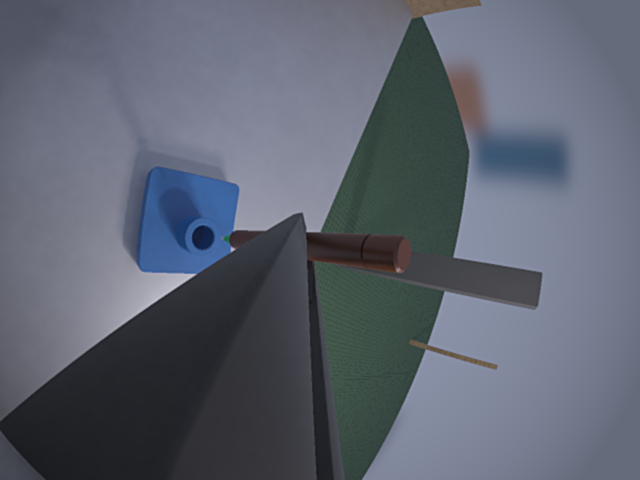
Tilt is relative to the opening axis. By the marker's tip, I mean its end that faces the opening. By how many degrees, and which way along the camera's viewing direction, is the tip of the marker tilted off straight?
3° away from the camera
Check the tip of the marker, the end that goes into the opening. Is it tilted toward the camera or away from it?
Away from it
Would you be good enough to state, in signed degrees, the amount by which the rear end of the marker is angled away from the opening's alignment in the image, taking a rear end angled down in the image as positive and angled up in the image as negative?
-3°
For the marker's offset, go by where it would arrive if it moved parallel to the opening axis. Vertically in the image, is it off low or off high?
High
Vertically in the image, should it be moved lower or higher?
Lower
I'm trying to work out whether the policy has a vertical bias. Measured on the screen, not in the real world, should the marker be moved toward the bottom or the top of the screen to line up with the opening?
Bottom
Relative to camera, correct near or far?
Near
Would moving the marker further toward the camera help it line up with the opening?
Yes
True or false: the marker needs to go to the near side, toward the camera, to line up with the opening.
True
